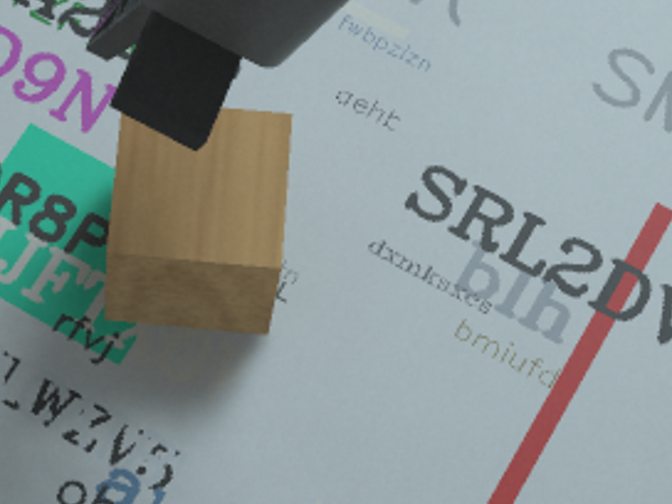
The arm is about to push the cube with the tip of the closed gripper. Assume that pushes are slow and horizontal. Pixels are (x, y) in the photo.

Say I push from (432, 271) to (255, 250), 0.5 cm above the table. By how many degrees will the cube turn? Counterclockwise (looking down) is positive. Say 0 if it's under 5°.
0
